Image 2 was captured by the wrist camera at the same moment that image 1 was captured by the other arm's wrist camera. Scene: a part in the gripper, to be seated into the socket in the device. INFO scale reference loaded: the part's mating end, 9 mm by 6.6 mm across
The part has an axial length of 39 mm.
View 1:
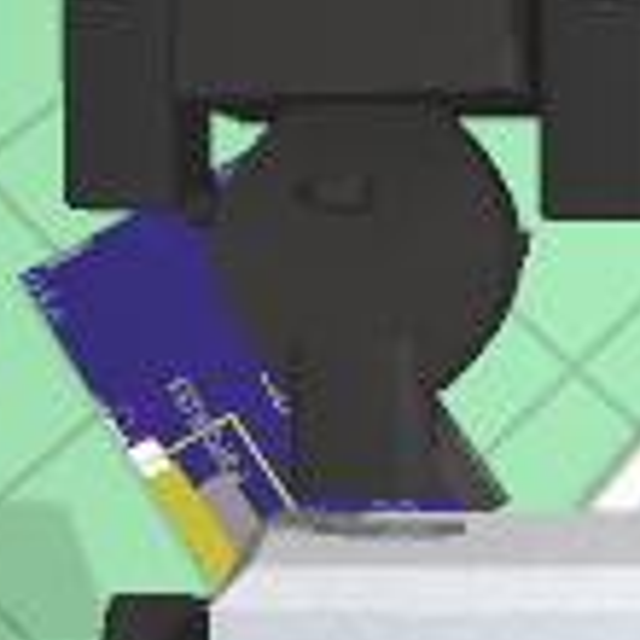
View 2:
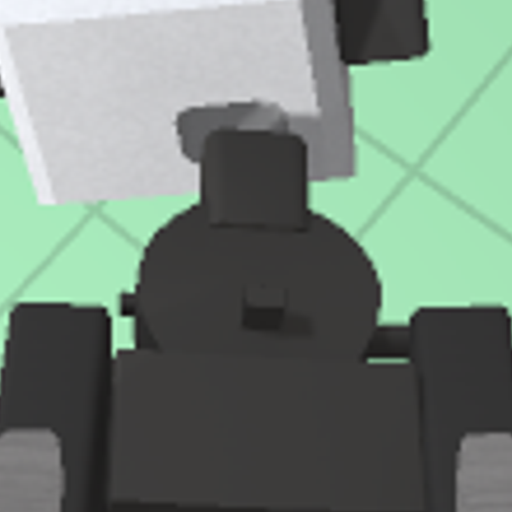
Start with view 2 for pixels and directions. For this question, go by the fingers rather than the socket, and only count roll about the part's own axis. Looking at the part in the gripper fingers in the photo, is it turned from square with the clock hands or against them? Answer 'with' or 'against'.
with
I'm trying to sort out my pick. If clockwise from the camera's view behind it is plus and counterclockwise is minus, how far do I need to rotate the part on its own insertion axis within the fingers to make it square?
-7°
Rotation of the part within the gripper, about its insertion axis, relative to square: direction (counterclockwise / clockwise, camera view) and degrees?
clockwise, 7°
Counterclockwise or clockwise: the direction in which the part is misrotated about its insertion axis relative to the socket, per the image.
clockwise
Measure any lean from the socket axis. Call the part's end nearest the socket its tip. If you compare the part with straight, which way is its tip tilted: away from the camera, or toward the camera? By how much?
Toward the camera, 7 degrees
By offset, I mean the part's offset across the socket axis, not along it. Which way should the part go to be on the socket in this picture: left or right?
left
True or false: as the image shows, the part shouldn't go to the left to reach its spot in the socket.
False
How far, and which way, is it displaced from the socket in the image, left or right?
1.7 mm right
